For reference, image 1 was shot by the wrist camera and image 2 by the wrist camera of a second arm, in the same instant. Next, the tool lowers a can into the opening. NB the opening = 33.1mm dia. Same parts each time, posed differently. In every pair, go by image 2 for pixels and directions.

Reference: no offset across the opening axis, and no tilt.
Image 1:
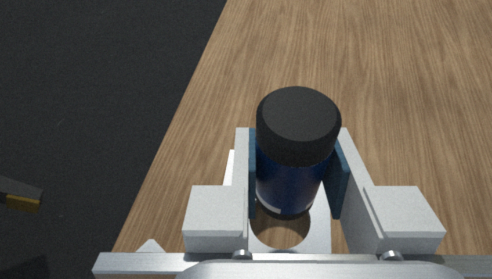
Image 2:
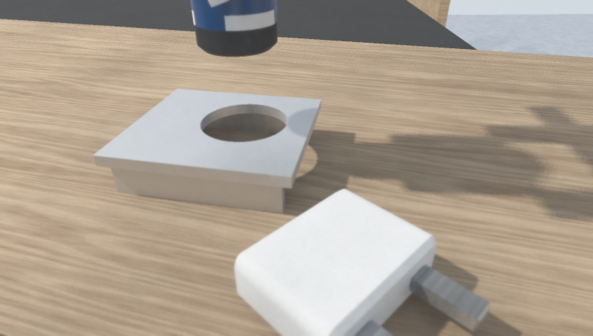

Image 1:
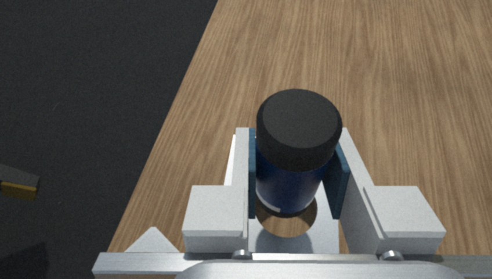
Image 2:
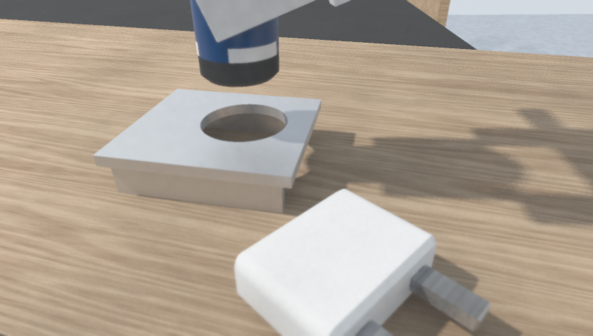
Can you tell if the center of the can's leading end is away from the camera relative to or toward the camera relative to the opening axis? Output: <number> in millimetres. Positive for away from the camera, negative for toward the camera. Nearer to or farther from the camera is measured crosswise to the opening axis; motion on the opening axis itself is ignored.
-3
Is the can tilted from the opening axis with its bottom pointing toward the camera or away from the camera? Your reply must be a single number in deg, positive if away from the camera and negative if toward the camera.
0

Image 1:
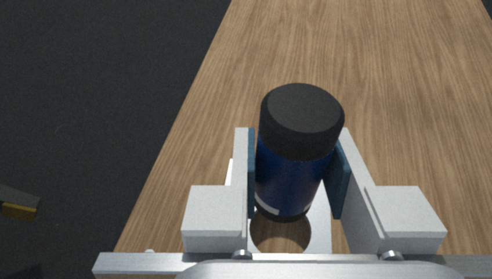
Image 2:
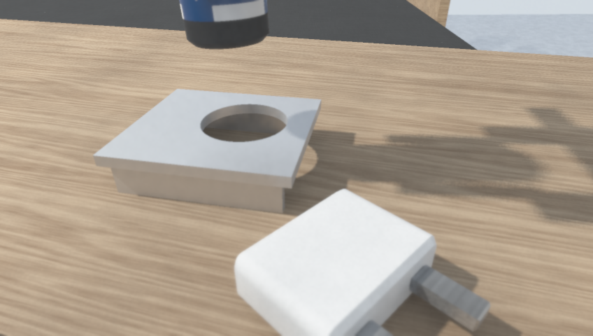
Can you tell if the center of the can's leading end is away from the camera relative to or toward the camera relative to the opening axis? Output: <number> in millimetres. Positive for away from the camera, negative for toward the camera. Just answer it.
-2
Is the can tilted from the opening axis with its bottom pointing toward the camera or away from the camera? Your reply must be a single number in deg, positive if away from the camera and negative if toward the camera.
-3

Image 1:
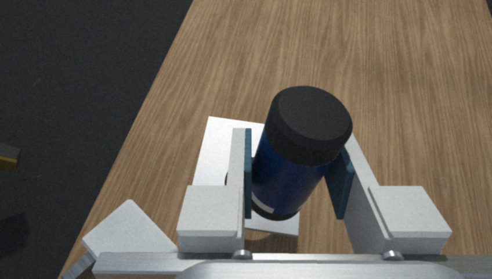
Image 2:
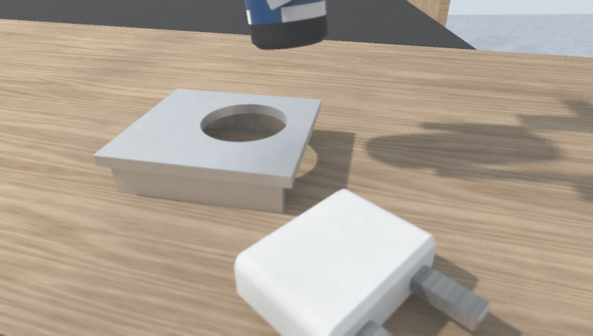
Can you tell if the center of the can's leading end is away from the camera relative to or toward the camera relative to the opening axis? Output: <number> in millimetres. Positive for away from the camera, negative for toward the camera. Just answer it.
5
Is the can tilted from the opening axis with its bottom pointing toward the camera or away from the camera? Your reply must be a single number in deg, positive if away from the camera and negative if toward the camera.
-8

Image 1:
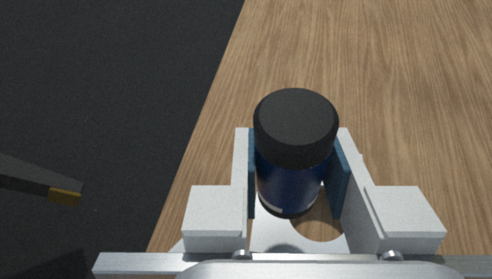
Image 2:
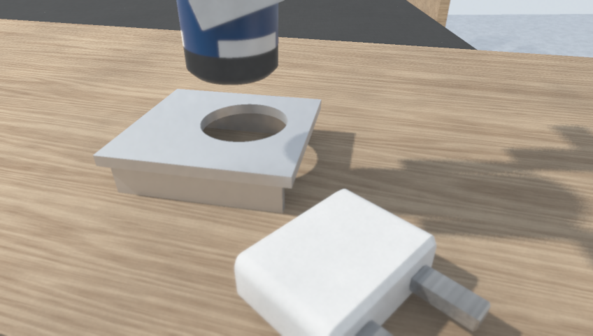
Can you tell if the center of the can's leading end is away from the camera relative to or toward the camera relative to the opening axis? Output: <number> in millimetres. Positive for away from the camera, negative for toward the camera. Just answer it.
-19
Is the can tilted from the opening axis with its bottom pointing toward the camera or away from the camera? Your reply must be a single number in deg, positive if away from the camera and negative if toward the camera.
3

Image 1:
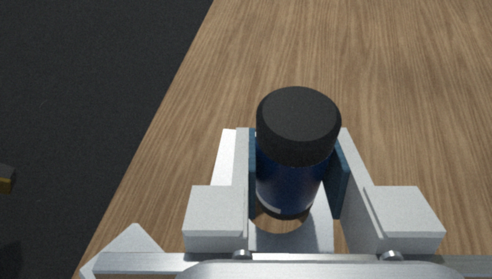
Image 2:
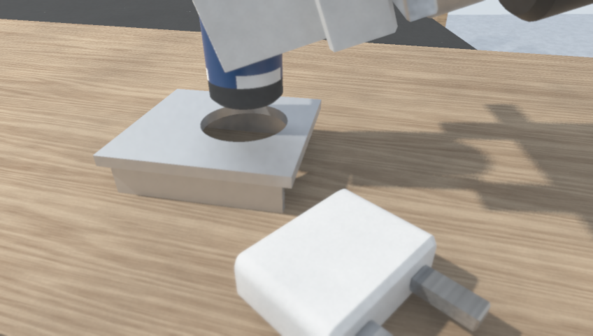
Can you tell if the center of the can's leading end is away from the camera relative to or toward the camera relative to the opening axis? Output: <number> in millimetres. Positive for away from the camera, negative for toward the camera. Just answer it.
3
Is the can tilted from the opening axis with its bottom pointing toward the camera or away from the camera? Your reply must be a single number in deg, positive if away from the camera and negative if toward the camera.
0
